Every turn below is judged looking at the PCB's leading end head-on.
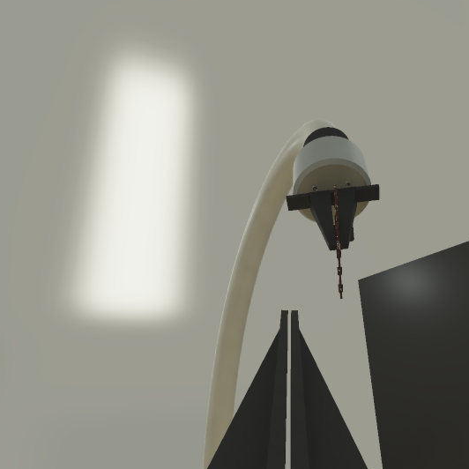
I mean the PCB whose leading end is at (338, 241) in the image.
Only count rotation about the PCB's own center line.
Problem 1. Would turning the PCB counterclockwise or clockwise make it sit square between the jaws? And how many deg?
3° counterclockwise

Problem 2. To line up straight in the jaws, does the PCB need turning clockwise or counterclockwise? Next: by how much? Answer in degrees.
3° counterclockwise
